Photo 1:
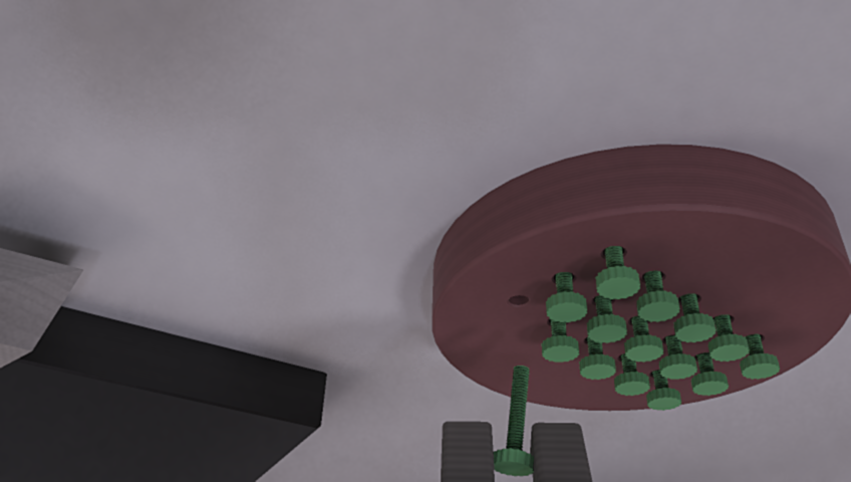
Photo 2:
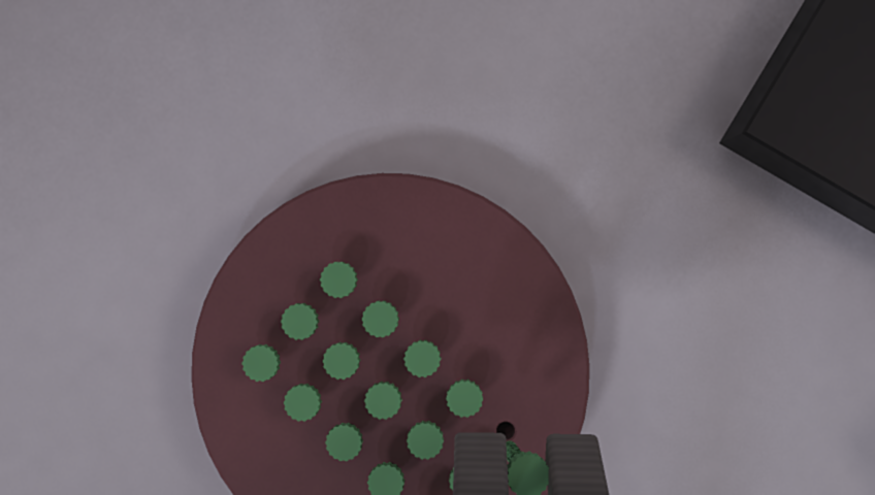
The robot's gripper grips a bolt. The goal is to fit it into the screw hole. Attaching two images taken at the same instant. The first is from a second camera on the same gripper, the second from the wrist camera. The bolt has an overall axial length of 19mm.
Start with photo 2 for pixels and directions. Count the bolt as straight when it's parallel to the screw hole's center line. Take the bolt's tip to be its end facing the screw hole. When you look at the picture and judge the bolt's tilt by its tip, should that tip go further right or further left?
The tip should go further right.
